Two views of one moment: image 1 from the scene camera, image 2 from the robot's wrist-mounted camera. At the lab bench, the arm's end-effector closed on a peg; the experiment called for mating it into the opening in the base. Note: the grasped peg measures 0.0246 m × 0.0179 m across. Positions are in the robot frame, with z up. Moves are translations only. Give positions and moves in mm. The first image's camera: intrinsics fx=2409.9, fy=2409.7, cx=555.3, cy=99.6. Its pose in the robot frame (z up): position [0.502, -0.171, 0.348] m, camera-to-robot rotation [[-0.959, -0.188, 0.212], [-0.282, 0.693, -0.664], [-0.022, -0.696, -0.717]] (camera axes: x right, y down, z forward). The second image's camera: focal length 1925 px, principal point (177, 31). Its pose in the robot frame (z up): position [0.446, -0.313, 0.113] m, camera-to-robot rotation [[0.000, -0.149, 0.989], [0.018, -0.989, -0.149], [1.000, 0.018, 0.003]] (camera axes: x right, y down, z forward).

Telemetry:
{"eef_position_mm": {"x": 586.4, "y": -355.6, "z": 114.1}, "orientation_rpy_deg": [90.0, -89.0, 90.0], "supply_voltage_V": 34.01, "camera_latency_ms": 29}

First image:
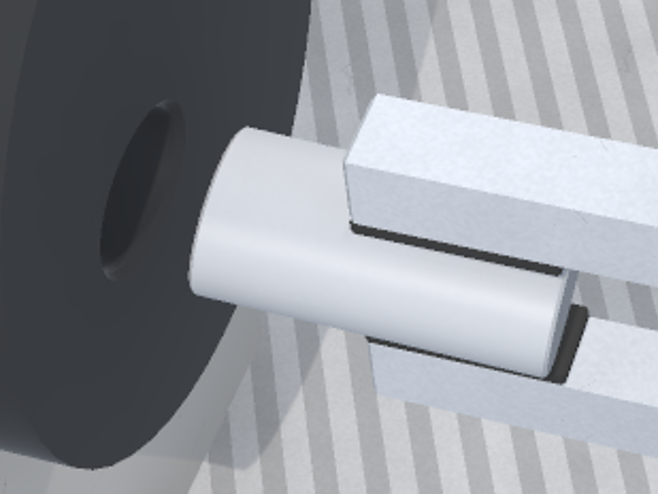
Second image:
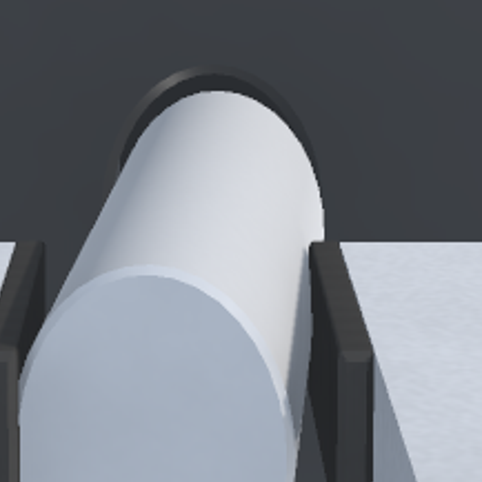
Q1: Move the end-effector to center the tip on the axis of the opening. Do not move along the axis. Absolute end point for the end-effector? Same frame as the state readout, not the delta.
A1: {"x": 586.4, "y": -356.6, "z": 113.7}
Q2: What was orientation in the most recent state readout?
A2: [90.0, -89.0, 90.0]
